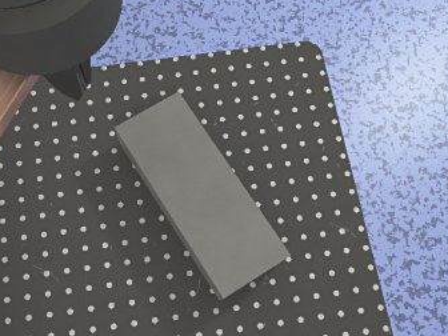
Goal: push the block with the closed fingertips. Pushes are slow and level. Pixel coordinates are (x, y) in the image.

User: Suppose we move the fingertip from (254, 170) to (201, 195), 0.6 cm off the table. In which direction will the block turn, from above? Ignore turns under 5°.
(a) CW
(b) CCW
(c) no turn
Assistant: c
